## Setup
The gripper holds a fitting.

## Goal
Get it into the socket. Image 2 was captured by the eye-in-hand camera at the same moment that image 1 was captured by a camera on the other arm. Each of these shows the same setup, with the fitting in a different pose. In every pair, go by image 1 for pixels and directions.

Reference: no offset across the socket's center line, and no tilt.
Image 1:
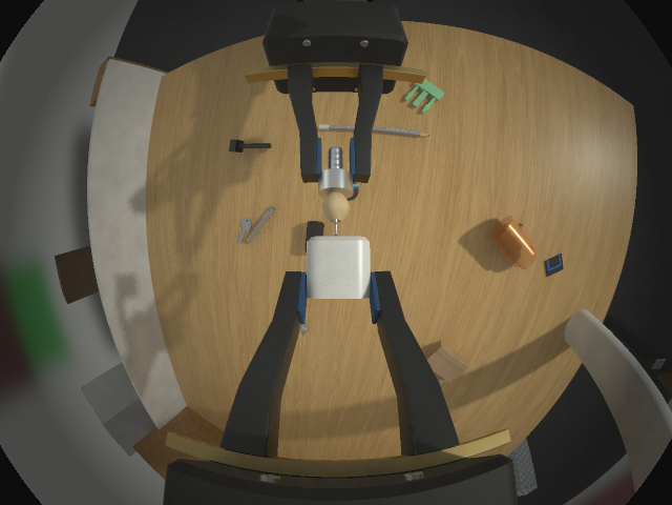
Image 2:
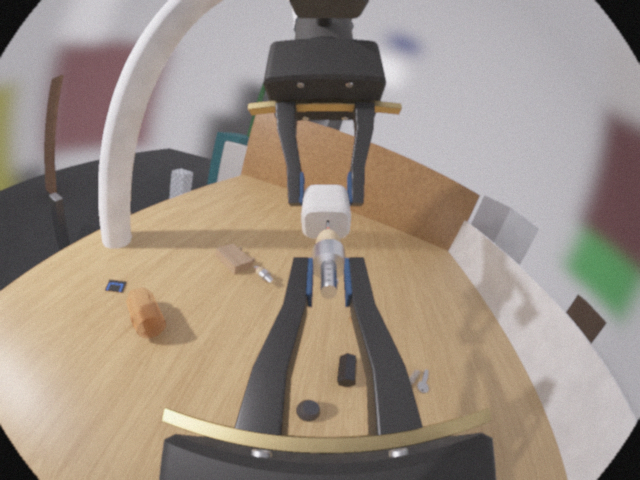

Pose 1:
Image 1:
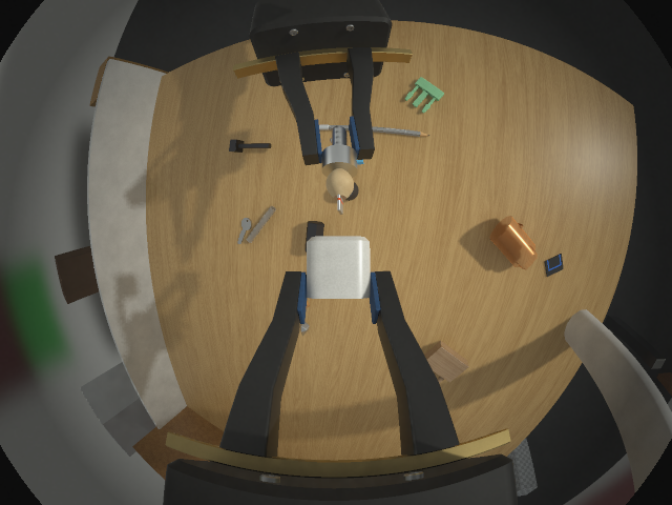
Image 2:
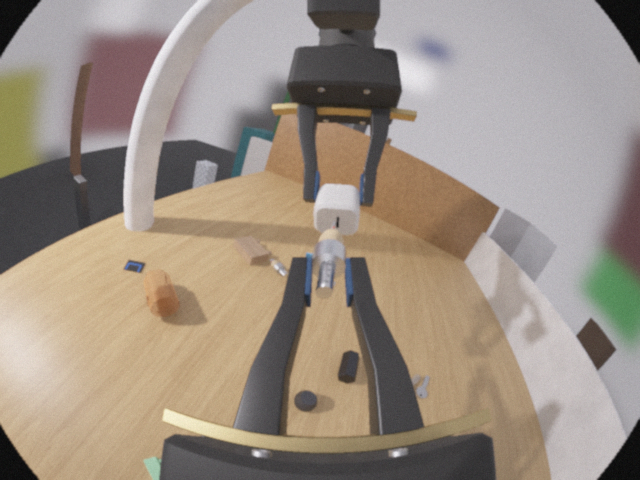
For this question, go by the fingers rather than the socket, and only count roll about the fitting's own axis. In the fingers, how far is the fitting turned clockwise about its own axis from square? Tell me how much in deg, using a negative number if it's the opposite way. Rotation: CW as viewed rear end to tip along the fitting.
11
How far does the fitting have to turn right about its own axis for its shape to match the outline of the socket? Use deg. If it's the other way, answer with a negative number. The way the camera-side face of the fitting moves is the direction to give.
11
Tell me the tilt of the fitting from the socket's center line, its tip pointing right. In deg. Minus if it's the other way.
0
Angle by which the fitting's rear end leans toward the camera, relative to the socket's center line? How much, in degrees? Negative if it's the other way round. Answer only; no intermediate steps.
-2
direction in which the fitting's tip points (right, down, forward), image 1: [0.00, 0.99, -0.10]
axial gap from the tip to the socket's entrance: 12.0 mm

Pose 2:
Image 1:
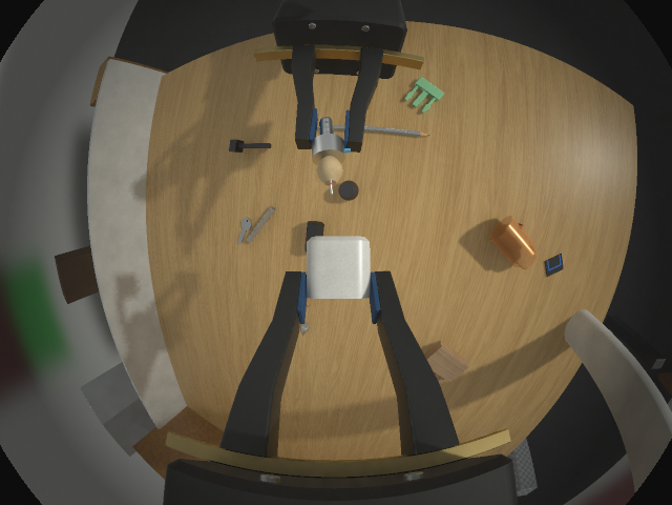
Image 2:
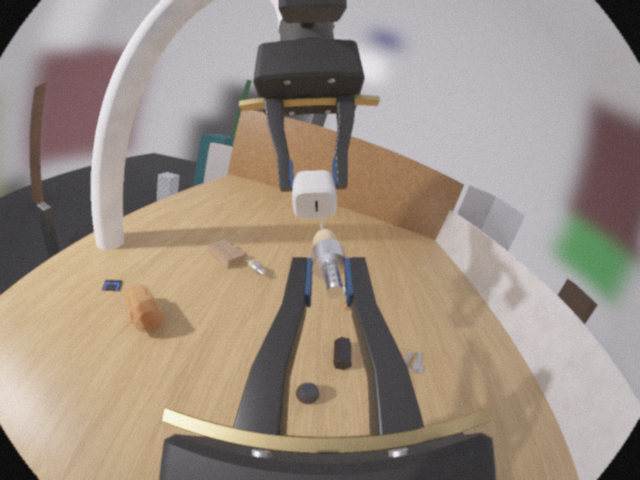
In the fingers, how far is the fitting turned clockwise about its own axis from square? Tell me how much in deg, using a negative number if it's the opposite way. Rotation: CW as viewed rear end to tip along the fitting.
0
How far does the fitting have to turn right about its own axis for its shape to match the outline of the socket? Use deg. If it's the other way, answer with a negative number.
0
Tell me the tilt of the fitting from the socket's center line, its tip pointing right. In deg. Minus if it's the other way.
4
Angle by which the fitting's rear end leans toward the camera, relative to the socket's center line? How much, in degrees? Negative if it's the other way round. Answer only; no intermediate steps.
-1
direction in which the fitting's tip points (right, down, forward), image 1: [0.07, 0.99, -0.07]
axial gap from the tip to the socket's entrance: 21.9 mm

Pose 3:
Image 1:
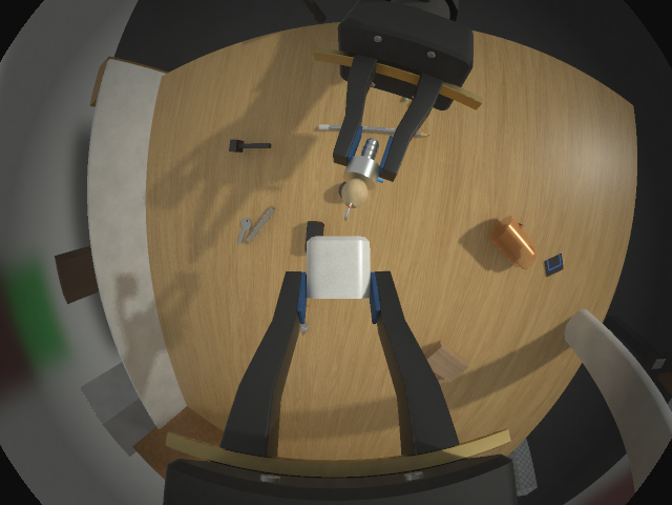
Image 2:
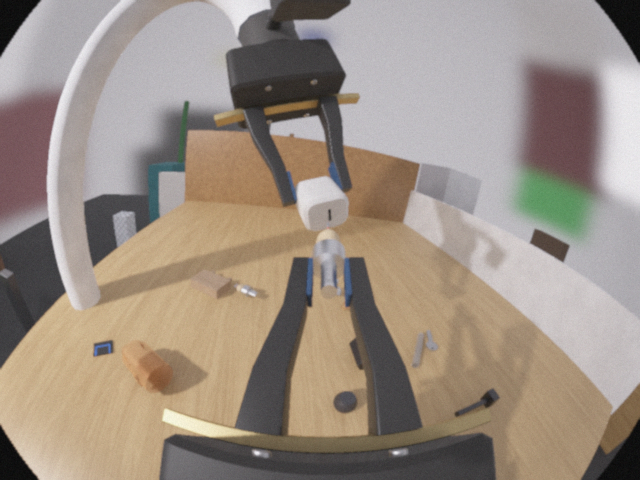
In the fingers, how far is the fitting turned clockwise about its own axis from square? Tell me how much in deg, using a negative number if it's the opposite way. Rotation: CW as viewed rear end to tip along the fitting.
0
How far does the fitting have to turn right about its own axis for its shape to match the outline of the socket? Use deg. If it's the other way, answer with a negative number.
3
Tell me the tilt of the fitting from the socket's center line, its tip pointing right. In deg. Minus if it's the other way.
-20
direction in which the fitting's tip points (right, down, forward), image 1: [-0.34, 0.94, -0.05]
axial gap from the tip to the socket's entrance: 10.3 mm

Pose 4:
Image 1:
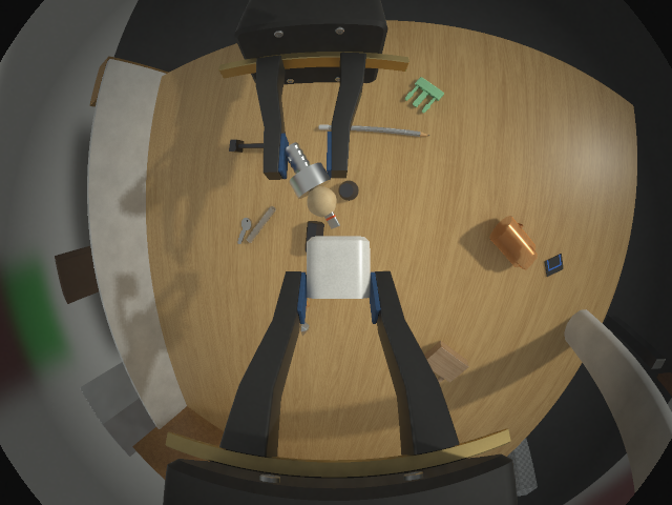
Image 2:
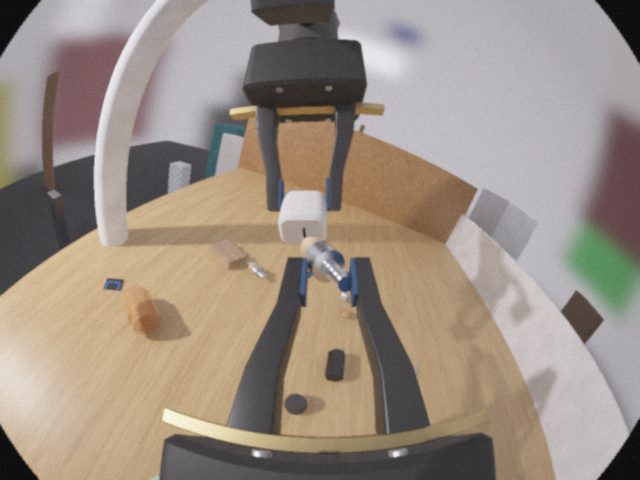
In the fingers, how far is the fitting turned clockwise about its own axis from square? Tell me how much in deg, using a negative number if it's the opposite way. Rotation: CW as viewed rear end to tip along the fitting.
-30
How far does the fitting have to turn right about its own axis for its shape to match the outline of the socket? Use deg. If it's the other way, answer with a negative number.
-26
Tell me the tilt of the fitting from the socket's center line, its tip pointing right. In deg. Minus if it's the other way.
29
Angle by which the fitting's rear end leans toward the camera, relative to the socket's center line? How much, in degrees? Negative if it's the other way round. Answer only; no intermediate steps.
15
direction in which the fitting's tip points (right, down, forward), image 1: [0.49, 0.86, 0.17]
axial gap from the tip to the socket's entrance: 5.8 mm

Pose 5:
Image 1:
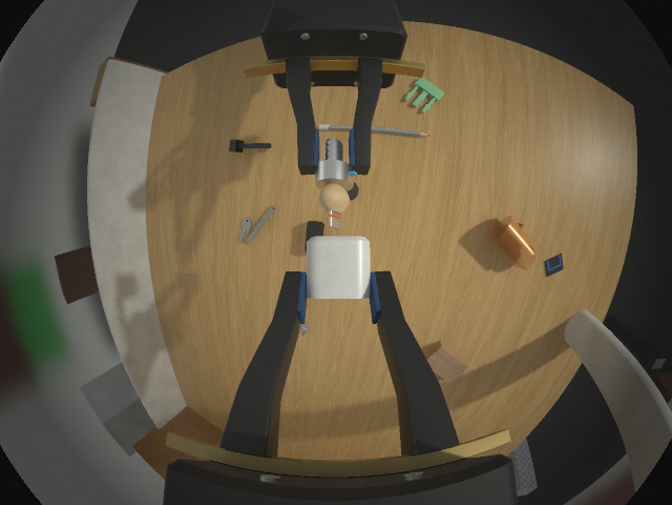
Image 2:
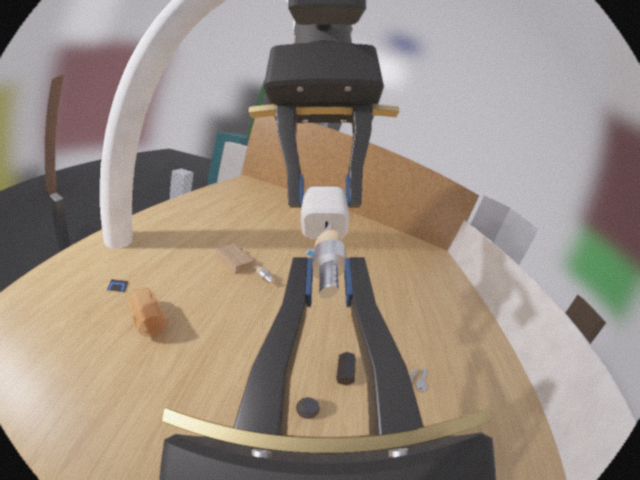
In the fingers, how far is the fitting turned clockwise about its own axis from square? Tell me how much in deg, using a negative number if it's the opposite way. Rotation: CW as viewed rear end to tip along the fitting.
31
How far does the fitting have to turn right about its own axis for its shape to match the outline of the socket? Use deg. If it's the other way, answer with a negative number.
31
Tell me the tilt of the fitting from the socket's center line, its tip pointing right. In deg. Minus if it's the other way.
0
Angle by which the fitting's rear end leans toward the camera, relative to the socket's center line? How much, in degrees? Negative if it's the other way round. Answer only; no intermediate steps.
0
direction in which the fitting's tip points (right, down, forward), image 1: [0.00, 1.00, -0.06]
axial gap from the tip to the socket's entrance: 4.9 mm
